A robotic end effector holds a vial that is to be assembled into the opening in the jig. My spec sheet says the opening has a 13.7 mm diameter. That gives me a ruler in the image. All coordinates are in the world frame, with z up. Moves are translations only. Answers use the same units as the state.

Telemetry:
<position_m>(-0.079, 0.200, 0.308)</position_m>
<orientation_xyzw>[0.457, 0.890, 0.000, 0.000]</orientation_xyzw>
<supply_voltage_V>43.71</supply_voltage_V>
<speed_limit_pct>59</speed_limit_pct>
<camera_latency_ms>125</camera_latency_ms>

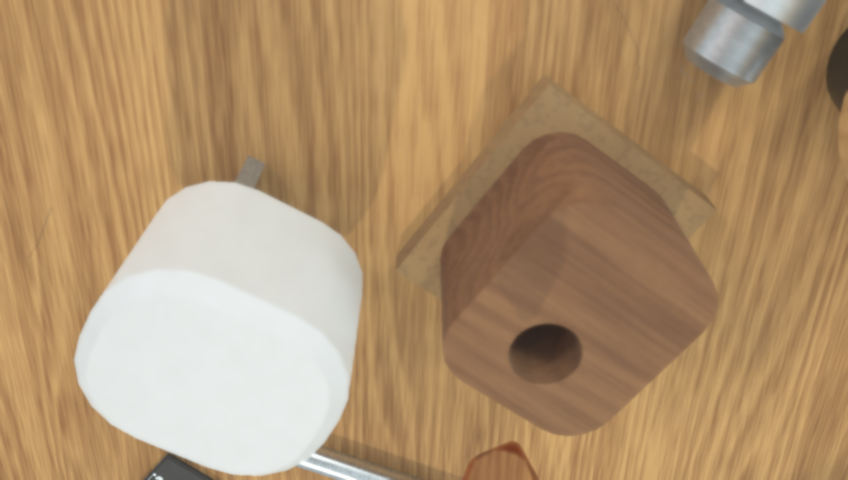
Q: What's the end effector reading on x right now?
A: -0.079 m
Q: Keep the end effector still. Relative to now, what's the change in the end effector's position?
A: (0.000, 0.000, 0.000)
